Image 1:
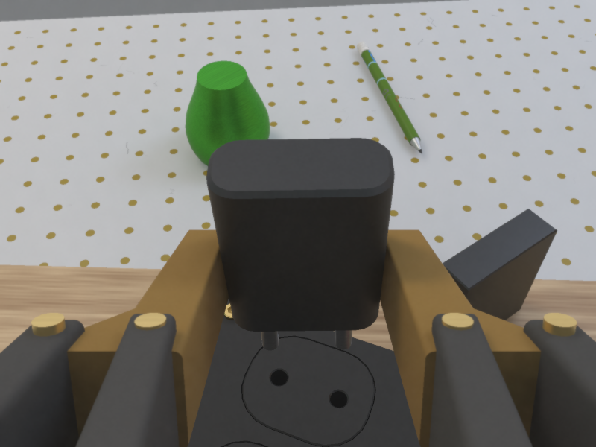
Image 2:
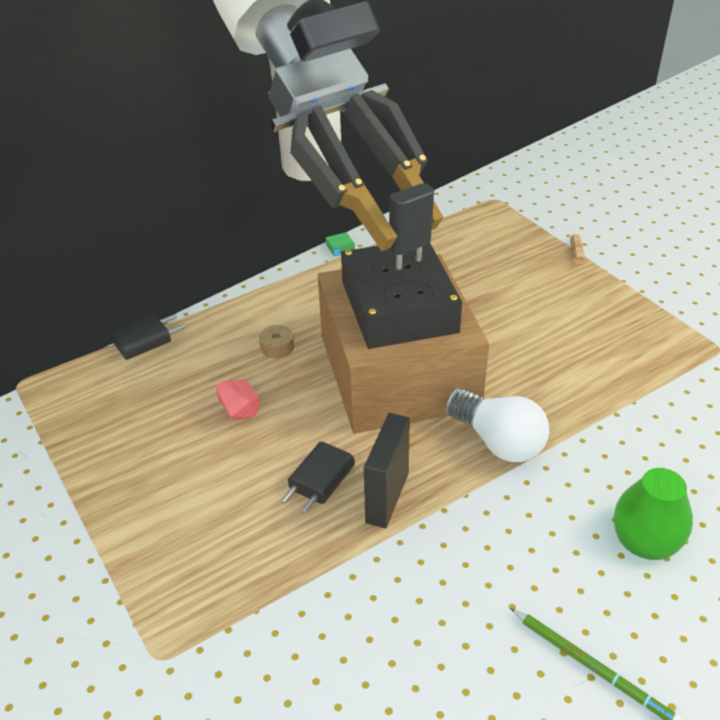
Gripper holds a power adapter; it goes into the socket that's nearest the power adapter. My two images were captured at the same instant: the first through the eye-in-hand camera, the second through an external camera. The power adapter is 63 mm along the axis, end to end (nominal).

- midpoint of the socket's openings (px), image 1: (308,387)
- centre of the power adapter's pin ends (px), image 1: (306,343)
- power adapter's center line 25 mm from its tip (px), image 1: (304,286)
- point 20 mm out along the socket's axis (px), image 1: (308,353)
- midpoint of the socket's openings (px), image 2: (408,293)
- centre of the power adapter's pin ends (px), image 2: (408,264)
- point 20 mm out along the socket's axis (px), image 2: (408,273)
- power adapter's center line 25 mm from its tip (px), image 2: (410,237)
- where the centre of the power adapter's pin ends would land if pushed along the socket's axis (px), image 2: (408,292)
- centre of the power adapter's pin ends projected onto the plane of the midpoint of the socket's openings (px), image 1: (306,391)

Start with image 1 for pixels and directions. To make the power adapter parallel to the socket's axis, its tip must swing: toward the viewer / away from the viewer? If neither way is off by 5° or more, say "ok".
ok

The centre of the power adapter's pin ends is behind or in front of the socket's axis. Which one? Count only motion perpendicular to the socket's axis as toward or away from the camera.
in front

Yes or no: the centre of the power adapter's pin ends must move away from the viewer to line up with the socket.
yes

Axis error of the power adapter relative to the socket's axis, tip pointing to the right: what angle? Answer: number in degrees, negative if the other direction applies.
+1

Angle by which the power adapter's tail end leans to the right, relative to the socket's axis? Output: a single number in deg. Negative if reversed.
-1

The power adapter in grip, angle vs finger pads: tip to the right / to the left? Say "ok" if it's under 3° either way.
ok

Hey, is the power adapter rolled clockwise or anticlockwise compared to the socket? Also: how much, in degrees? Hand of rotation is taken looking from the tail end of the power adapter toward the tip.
21° anticlockwise

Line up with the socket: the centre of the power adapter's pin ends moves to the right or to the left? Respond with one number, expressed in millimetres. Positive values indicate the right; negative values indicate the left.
+0.6

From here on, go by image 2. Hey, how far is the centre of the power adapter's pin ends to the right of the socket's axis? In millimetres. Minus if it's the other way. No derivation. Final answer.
-0.3
